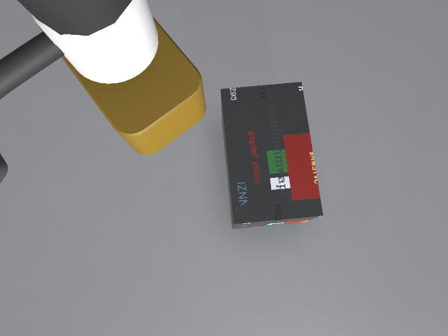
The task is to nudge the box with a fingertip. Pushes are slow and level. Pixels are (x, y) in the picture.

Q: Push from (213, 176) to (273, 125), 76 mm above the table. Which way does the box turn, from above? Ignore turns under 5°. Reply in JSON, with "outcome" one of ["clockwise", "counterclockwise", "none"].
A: {"outcome": "clockwise"}
